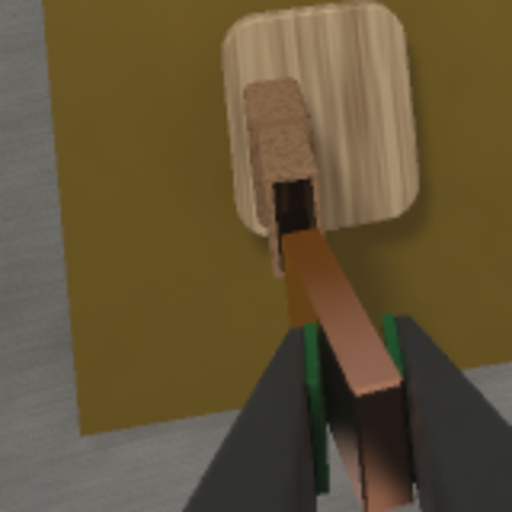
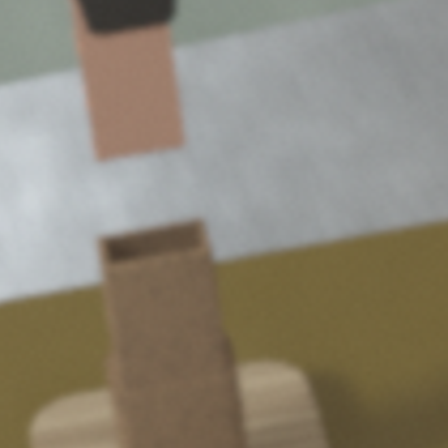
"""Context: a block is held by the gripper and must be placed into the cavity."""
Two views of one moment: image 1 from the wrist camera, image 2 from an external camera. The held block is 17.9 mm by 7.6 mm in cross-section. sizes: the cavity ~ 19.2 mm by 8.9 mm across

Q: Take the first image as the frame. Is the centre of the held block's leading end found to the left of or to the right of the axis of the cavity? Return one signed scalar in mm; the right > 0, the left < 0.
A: -1
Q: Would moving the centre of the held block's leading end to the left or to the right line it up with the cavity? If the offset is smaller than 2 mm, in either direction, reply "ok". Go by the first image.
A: ok
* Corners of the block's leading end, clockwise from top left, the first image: (283, 236), (315, 230), (323, 315), (292, 323)
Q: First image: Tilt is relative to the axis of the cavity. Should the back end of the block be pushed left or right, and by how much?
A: Left, 6°
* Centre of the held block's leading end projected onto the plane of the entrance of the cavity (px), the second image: (153, 245)
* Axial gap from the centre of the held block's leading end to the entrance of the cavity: 25 mm
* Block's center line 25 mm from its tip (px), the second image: (122, 35)
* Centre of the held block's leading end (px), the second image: (139, 147)
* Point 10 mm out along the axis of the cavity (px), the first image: (300, 244)
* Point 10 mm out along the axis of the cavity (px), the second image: (147, 203)
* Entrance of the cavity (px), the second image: (153, 243)
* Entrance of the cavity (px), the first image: (296, 224)
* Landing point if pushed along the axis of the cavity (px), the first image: (292, 224)
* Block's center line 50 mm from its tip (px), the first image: (373, 426)
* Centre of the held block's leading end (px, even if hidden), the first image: (303, 276)
